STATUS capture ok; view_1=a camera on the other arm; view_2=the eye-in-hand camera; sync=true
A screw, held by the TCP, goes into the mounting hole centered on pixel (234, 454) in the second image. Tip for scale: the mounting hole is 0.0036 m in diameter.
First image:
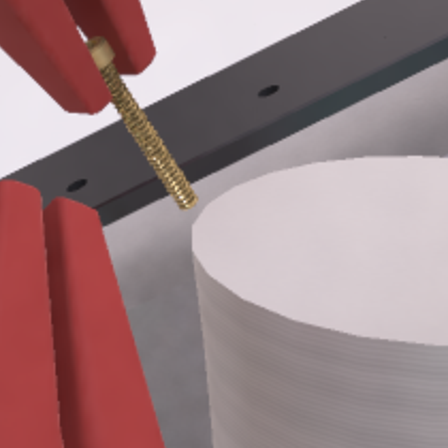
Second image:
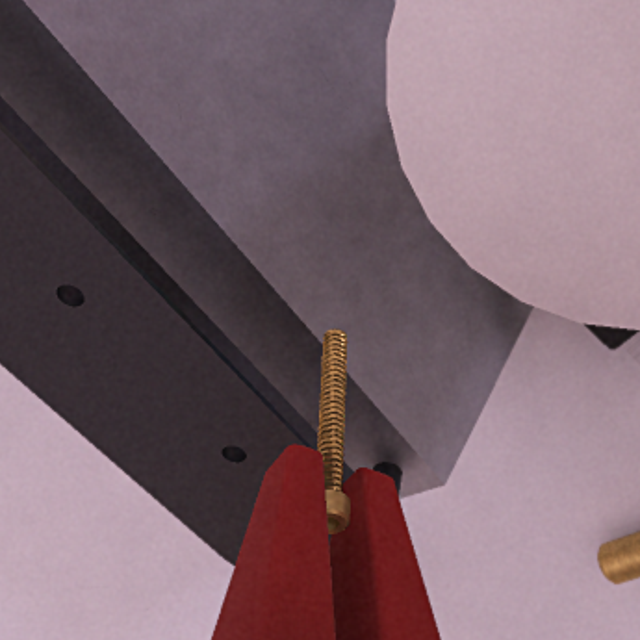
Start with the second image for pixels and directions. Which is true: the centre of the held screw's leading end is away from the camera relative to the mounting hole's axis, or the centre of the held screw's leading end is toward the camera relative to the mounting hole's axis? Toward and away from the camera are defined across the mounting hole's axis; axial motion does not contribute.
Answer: toward
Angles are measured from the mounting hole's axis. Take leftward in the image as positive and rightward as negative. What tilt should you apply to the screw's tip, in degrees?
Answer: -7°
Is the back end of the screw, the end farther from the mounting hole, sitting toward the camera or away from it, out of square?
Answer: Away from it
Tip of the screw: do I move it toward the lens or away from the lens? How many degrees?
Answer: Away from the lens, 2°
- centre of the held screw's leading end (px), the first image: (189, 203)
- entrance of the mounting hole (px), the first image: (76, 185)
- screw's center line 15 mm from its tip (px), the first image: (133, 117)
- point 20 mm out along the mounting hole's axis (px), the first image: (21, 75)
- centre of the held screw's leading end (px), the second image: (335, 336)
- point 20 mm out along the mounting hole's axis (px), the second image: (200, 571)
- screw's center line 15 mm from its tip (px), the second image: (331, 434)
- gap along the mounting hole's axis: 1 mm
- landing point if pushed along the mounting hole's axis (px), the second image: (336, 329)
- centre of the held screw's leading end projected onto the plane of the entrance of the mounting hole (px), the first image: (192, 211)
